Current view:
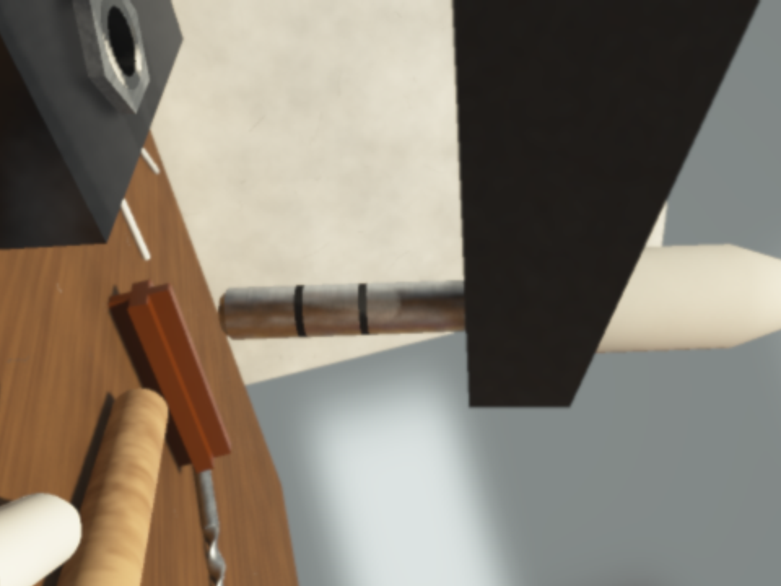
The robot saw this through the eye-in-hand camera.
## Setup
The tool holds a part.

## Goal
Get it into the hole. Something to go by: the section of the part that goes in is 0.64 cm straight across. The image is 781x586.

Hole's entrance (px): (121, 42)
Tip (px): (223, 314)
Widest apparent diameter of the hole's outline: 73 px
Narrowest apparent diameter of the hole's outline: 24 px
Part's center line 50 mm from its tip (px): (631, 300)
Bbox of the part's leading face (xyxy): [218, 295, 228, 332]
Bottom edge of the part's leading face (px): (225, 332)
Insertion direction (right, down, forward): [-1.00, 0.06, -0.01]
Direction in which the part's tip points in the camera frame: [-1.00, 0.04, -0.05]
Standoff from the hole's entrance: 5.9 mm
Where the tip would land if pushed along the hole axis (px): (174, 317)
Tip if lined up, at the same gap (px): (177, 39)
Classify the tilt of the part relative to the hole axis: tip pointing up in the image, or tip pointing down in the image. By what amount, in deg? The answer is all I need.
Up, 2 degrees
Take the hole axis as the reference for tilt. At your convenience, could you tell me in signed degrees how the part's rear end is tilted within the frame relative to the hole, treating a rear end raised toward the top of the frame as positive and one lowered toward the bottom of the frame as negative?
-2°
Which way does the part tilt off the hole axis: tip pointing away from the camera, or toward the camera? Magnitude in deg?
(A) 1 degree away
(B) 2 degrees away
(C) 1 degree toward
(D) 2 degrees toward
D
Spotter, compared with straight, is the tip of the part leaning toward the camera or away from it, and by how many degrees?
Toward the camera, 2°
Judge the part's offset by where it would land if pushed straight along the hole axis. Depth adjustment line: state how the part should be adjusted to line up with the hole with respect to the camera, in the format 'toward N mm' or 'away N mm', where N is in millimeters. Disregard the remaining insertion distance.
toward 1.9 mm
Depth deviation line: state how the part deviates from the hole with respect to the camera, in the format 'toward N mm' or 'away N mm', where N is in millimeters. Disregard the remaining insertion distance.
away 1.9 mm
